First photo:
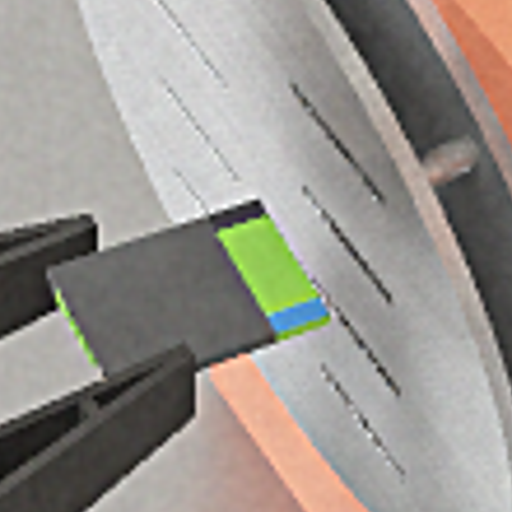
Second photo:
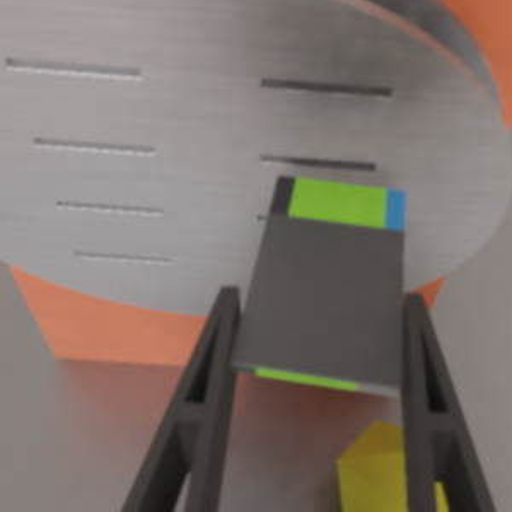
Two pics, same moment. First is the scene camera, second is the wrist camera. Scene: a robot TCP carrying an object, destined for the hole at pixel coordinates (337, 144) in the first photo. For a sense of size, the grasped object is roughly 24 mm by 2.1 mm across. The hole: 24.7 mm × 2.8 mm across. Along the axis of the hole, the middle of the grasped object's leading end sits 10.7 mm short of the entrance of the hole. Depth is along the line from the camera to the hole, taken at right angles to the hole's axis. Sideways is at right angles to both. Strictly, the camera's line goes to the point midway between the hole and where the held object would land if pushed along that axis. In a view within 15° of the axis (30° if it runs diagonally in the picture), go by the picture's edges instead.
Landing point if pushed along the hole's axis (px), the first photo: (358, 222)
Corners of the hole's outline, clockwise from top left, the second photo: (261, 78), (393, 89), (390, 98), (261, 88)
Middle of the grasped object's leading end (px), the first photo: (293, 259)
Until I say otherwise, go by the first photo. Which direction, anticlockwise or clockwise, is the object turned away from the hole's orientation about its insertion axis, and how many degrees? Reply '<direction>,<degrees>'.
anticlockwise,4
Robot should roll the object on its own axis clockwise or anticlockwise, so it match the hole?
clockwise
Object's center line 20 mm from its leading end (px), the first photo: (161, 305)
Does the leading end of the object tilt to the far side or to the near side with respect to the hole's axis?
Far side
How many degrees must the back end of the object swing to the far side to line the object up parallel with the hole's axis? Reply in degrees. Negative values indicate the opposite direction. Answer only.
6
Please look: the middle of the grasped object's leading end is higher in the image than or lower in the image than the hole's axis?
Lower
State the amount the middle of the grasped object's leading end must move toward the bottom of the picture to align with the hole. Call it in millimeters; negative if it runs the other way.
-11.2
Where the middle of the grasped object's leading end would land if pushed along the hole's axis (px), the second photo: (342, 135)
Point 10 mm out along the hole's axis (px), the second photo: (324, 136)
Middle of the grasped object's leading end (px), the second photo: (340, 186)
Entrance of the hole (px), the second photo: (327, 88)
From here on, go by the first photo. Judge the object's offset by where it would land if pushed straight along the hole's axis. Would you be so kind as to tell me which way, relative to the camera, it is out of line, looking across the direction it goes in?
Away from the camera
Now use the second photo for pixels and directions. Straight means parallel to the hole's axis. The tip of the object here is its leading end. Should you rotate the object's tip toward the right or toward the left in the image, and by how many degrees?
Toward the left, 6°
